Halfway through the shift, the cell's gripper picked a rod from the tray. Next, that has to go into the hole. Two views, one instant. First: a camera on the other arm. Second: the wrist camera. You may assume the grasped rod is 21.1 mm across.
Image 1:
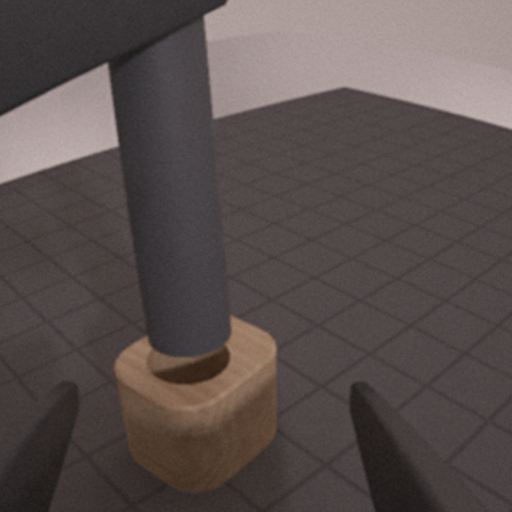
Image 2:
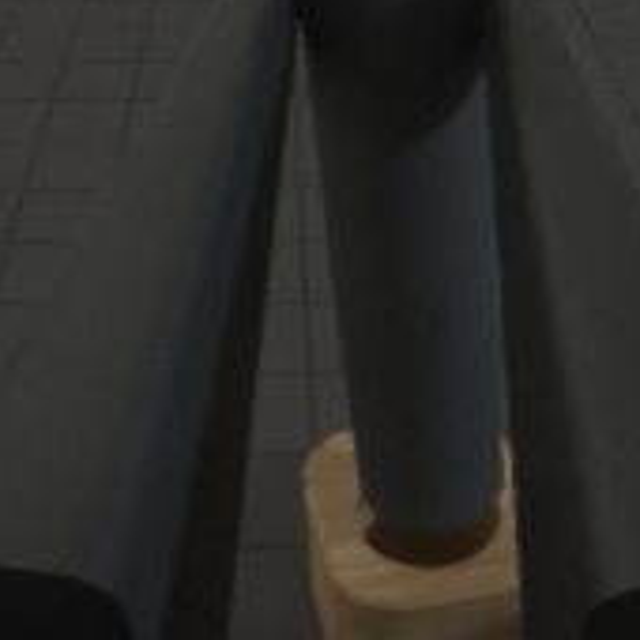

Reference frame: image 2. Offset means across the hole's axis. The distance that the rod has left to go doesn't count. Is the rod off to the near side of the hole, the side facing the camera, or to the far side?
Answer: far

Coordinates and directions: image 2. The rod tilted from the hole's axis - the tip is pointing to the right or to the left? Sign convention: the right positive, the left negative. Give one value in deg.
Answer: +4

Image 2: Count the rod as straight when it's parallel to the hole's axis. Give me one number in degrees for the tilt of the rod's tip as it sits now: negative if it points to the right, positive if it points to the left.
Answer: -4°
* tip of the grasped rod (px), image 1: x=189, y=333
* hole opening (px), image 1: x=188, y=357
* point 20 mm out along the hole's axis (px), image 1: x=182, y=291
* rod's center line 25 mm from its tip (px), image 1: x=178, y=242
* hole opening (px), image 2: x=427, y=514
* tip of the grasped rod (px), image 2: x=431, y=479
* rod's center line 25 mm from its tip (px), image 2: x=421, y=359
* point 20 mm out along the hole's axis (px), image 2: x=428, y=426
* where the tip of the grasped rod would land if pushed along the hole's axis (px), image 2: x=431, y=511
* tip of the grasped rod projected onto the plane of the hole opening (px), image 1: x=192, y=357

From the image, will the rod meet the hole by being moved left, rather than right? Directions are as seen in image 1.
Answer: Yes

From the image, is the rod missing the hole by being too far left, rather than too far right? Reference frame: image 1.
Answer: No
